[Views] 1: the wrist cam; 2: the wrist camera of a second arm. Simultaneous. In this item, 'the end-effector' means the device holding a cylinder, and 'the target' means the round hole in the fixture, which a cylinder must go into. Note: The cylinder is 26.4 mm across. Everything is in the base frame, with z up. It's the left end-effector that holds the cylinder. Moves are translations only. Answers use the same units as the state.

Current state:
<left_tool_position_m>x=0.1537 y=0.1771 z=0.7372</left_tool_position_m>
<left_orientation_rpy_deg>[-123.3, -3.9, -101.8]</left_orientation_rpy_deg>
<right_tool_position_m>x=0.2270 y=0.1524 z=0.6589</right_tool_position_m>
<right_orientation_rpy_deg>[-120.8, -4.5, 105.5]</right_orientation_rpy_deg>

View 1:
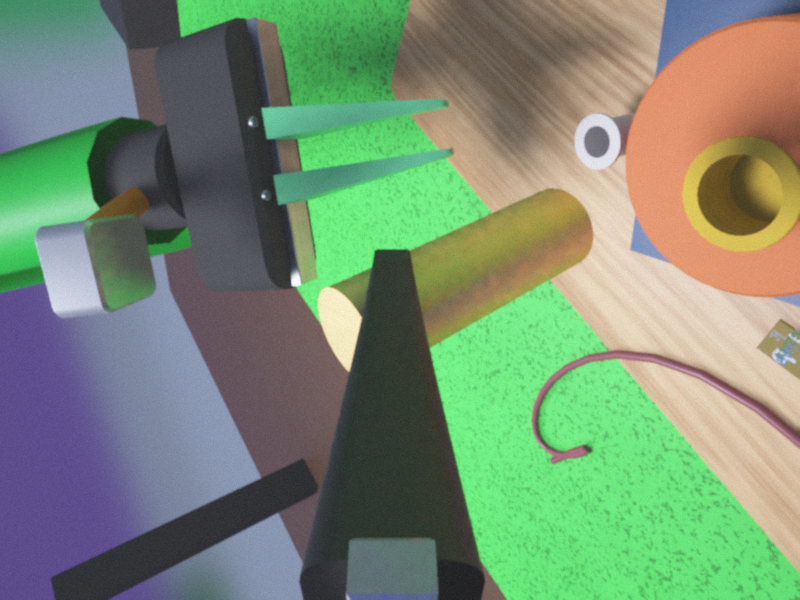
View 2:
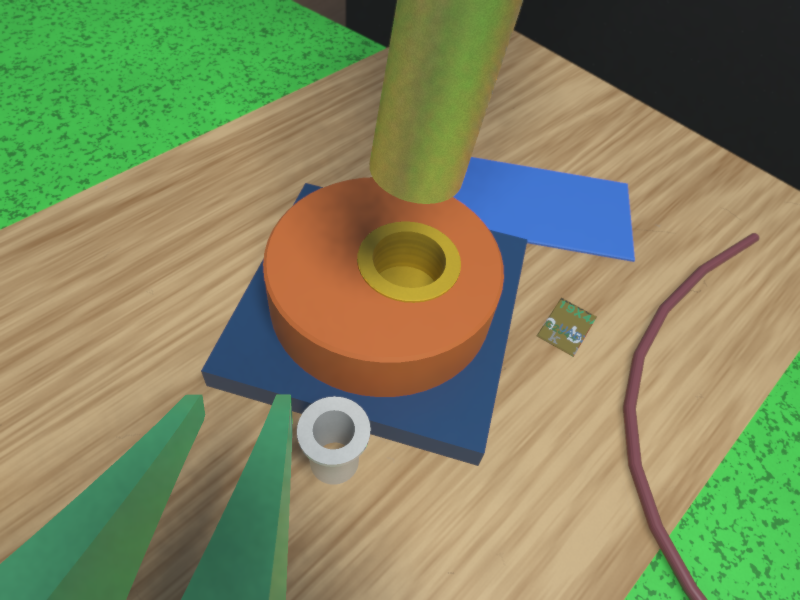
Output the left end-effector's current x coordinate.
0.1537
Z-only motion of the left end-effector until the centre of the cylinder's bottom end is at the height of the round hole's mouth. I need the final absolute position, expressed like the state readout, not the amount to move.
x=0.1537 y=0.1771 z=0.6740
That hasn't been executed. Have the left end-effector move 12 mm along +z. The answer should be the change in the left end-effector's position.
x=0.0000 y=0.0000 z=0.0120
